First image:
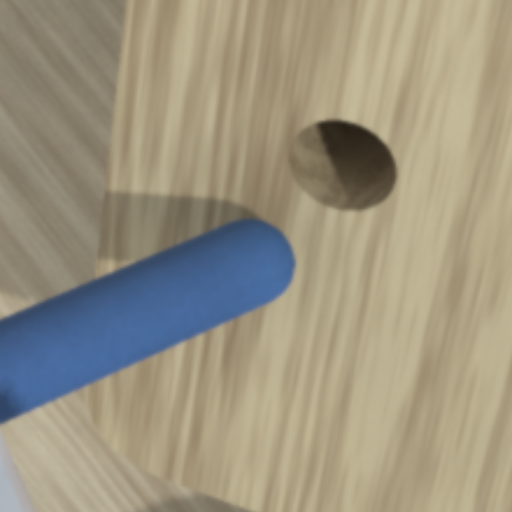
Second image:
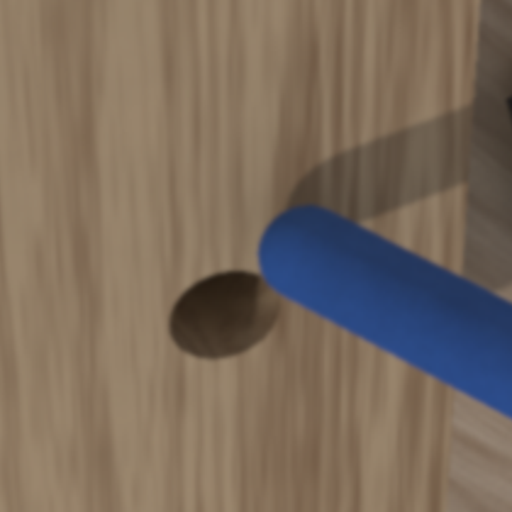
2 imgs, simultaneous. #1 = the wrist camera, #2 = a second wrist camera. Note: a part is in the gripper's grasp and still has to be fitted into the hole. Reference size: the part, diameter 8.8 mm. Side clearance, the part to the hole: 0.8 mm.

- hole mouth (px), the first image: [341, 165]
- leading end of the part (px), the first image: [281, 248]
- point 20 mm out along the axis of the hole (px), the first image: [292, 279]
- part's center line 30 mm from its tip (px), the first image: [45, 351]
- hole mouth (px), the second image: [225, 315]
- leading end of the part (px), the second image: [272, 235]
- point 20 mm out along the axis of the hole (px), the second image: [270, 454]
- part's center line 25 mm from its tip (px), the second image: [479, 342]
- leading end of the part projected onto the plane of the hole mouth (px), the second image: [267, 221]
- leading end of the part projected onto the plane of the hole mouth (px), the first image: [287, 236]
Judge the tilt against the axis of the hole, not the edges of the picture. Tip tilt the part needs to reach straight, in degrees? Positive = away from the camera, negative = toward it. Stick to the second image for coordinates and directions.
+7°
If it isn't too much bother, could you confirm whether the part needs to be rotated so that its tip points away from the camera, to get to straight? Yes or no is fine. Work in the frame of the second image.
Yes
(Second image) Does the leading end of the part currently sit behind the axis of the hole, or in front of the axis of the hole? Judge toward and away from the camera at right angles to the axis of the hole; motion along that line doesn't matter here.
in front
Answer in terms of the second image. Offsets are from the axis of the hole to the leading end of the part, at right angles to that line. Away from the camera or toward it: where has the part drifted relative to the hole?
Toward it
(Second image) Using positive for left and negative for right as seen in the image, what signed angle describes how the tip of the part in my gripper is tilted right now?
32°
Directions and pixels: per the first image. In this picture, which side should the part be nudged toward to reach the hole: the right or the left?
It should be nudged toward the right.
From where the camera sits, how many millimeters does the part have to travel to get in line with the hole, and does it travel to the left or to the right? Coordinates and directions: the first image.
2.0 mm, to the right
